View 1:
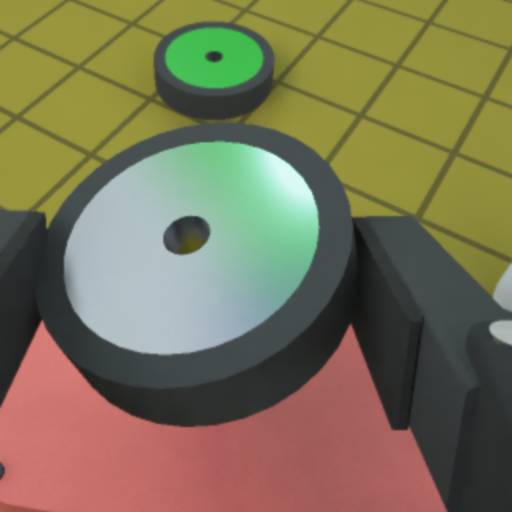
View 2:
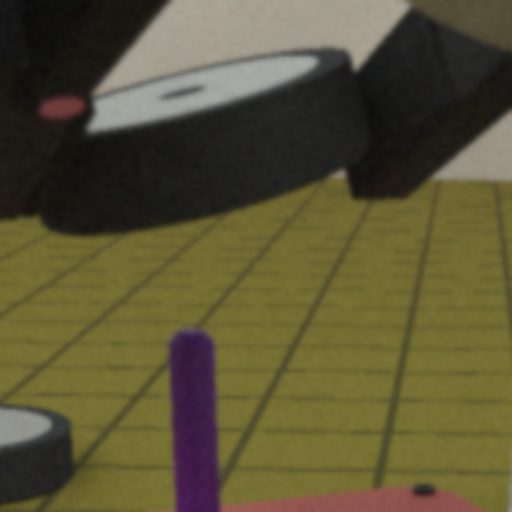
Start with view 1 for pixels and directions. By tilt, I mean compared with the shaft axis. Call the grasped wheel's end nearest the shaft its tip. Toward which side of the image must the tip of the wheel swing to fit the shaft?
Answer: Left
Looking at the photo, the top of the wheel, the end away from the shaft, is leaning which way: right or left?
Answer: left
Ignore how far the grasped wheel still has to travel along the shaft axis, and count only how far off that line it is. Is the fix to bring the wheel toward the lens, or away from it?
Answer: Away from the lens, 7 mm.
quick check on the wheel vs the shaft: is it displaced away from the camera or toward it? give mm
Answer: toward the camera, 7 mm
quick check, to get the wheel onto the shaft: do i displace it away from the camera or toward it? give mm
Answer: away from the camera, 7 mm
